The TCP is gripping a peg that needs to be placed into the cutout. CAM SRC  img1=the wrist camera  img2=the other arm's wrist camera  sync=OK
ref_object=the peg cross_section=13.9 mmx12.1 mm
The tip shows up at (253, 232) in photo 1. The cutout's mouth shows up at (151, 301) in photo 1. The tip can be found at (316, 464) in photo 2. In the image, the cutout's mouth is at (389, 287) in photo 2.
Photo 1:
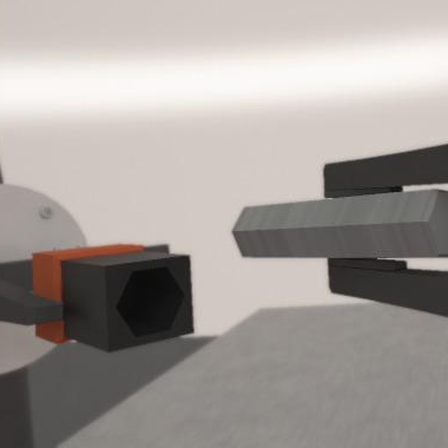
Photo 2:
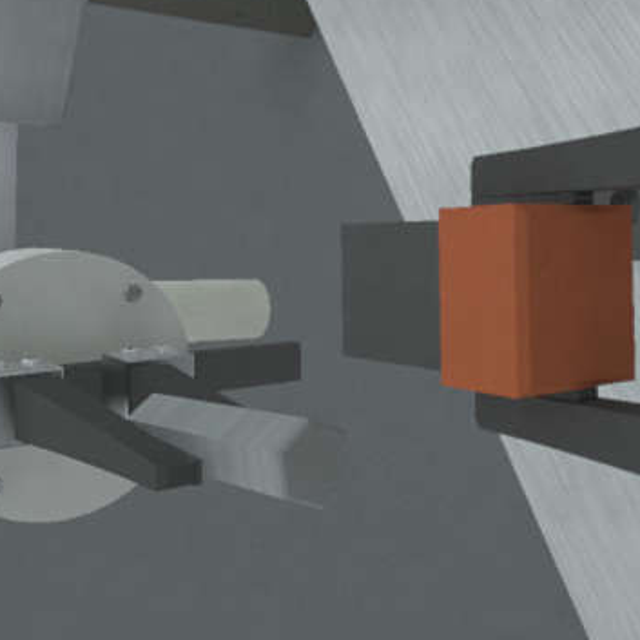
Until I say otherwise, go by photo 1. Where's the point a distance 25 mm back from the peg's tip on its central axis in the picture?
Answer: (324, 229)
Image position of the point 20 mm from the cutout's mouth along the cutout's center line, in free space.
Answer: (199, 310)
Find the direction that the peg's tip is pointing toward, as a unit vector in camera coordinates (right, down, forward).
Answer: [-0.70, 0.11, 0.70]
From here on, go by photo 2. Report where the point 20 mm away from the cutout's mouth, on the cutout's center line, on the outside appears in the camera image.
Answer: (323, 283)
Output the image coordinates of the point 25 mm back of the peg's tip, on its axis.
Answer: (236, 446)
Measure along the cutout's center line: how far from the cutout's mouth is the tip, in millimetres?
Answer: 2.2 mm
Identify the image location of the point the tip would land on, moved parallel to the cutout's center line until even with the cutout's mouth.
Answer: (324, 466)
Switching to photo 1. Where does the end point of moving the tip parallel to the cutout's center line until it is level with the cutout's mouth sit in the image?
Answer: (248, 232)
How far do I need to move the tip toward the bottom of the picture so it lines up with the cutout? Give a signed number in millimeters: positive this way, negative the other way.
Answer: 17.3
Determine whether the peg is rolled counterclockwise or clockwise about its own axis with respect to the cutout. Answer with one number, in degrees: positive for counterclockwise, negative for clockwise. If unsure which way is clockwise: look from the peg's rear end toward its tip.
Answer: -7.8
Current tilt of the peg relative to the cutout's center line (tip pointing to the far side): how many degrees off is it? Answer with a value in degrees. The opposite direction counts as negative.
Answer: -1.9
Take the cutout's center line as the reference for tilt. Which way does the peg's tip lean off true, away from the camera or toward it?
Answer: Toward
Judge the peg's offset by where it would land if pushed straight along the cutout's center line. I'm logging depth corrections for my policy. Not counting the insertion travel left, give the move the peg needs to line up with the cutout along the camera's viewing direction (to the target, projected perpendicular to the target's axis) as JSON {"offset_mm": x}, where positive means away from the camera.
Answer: {"offset_mm": -23.2}
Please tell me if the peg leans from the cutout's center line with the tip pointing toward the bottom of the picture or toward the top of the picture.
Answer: Down
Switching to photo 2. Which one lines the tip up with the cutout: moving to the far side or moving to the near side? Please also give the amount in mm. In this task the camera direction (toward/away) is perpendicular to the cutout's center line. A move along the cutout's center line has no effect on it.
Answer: 5.7 mm to the far side
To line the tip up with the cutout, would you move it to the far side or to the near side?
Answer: Far side
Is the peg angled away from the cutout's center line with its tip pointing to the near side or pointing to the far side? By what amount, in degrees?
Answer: 1.3° to the far side
